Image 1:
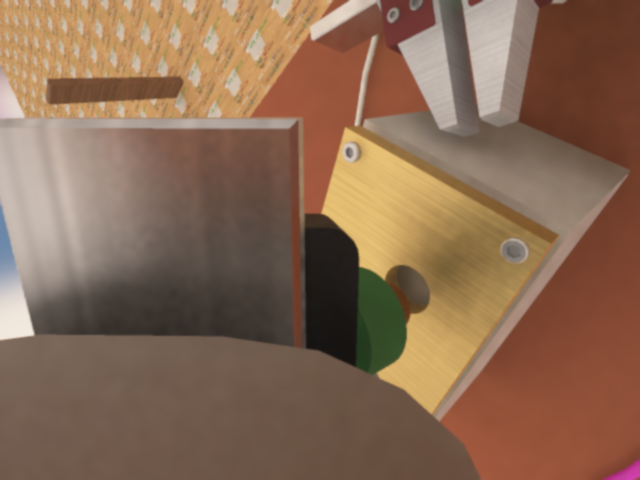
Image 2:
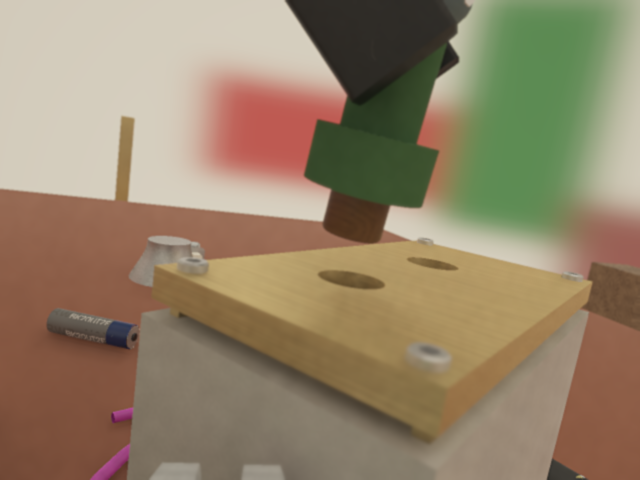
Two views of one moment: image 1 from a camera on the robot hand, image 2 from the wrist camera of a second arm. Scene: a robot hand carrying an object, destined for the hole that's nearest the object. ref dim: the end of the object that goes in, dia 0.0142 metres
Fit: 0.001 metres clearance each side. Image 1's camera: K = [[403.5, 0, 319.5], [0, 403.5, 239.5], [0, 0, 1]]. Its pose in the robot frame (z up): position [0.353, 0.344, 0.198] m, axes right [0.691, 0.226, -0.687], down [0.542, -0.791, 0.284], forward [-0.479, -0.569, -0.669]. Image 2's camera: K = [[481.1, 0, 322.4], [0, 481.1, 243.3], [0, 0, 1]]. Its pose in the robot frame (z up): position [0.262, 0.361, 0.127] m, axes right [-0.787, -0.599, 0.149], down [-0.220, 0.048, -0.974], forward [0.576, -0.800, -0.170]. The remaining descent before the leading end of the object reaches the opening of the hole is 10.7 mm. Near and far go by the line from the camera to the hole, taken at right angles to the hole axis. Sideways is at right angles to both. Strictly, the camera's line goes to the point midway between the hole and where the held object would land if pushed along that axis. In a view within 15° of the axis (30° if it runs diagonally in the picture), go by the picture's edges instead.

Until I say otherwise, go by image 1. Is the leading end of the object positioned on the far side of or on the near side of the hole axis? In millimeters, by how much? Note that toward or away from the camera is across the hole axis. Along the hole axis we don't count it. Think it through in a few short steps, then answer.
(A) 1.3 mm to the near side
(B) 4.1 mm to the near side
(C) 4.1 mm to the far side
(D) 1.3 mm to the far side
Image 1: tip at (392, 304), hole at (406, 289)
Image 2: tip at (350, 233), hole at (351, 279)
Let g be the gap along the axis, d the offset away from image 1's camera, and s the offset downward in image 1
s ≈ 1.3 mm
In image 1 it looks 5.9 mm out along the axis: 0.65 g + 0.76 d - 0.01 s = 5.9
In image 2 it looks 10.4 mm out along the axis: 0.97 g + 0.13 d + 0.19 s = 10.4
Solving: g = 10.6 mm, d = -1.3 mm
Answer: A
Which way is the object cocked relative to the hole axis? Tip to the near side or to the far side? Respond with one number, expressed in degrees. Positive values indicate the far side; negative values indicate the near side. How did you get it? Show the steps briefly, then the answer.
If it were straight, the object would be seen about 44° from end-on
It's seen about 46° from end-on
Its tail end leans 46 - 44 = 2° to the far side, so its tip points to the near side
Answer: -2
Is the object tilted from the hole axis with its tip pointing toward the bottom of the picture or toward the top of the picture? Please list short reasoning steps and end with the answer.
Tip at (392, 304)
10 mm back along its center line: (367, 315)
If it were straight, that would be at (371, 319)
The difference has a component of 4.9 px toward the top of the picture
At about 3.77 px/mm, that's 4.9 / 3.77 = 1.3 mm
Its tail end leans asin(1.3 / 10) = 7° that way, so its tip points toward the bottom of the picture
Answer: down
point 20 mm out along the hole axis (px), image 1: (366, 316)
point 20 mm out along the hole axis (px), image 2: (365, 195)
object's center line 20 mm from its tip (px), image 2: (373, 149)
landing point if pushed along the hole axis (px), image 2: (343, 277)
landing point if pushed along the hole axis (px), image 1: (411, 291)
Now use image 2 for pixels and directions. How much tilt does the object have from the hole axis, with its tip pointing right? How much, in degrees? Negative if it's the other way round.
-6
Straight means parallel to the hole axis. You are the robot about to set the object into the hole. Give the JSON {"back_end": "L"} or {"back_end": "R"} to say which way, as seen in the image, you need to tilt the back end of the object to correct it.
{"back_end": "L"}
